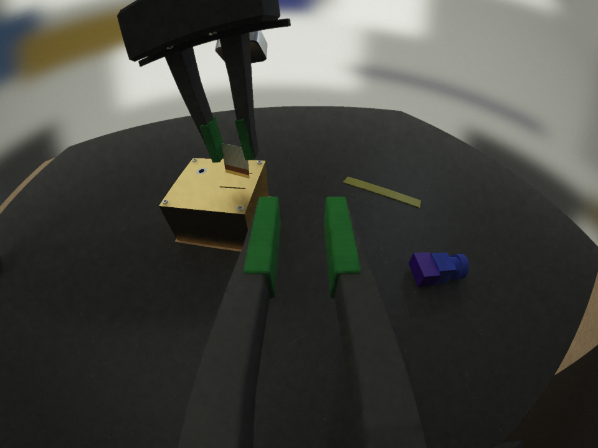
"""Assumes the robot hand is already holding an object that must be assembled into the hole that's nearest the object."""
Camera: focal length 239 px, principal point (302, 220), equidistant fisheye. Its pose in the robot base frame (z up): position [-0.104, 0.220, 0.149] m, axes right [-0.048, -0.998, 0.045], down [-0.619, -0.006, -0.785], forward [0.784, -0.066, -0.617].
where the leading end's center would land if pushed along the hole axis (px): (238, 184)
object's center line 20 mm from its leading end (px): (235, 157)
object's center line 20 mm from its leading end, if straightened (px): (234, 157)
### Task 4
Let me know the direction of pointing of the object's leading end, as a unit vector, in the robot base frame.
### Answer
[0.16, 0.03, -0.99]
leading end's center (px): (237, 175)
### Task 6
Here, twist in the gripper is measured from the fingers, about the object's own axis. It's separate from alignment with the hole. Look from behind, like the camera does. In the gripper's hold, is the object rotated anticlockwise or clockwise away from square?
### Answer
It's rotated clockwise by 13 degrees.
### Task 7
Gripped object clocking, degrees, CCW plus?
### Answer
-13°
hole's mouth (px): (232, 187)
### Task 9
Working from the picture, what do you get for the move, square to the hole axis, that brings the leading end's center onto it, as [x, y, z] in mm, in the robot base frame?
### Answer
[-4.3, 6.2, -0.9]
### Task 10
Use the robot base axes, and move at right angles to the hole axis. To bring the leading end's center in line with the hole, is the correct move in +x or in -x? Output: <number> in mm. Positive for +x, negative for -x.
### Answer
-4.3
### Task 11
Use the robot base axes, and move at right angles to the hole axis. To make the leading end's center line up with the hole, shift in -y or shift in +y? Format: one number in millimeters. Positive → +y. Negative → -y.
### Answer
6.2
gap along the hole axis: 11.6 mm
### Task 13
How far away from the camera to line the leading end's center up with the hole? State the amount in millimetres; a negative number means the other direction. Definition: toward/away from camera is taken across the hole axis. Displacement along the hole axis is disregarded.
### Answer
-2.4
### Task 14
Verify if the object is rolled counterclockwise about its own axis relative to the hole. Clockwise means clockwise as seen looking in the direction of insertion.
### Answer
no
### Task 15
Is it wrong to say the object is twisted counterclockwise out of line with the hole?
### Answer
Yes
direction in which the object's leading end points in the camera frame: [-0.08, 0.67, 0.74]
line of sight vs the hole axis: 52°
